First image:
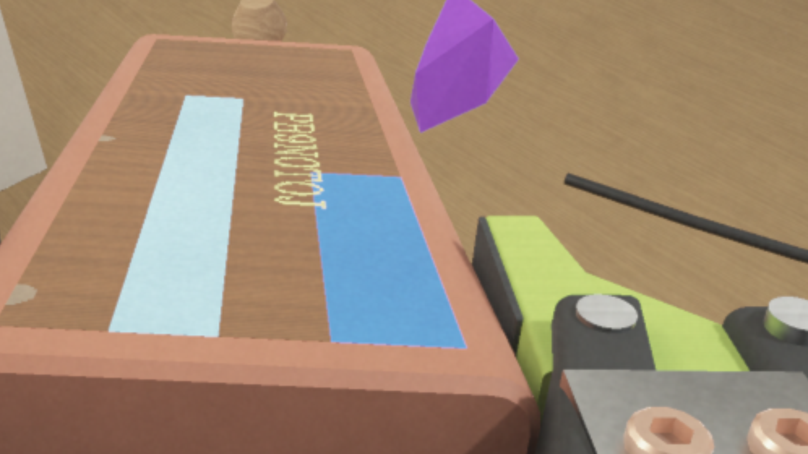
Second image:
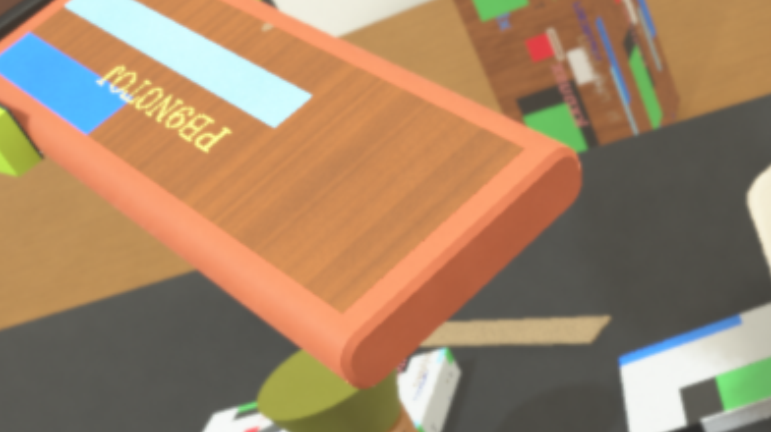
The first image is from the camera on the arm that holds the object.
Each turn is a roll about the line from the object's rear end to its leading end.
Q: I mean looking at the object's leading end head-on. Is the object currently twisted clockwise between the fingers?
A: no
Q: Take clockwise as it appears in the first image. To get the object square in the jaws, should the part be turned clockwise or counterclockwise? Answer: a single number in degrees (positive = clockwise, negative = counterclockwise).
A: -2
